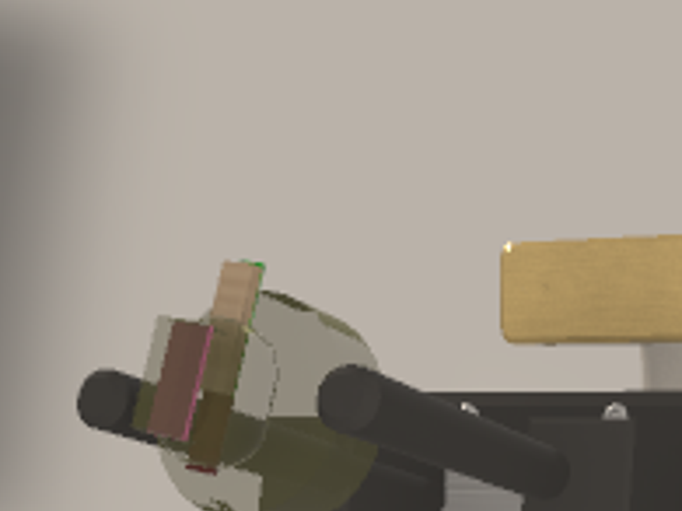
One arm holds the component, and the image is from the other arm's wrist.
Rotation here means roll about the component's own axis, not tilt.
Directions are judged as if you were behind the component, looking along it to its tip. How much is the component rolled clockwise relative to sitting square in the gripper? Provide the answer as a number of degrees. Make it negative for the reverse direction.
-8

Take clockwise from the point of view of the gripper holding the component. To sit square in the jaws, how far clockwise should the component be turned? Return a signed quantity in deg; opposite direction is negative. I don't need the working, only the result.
8
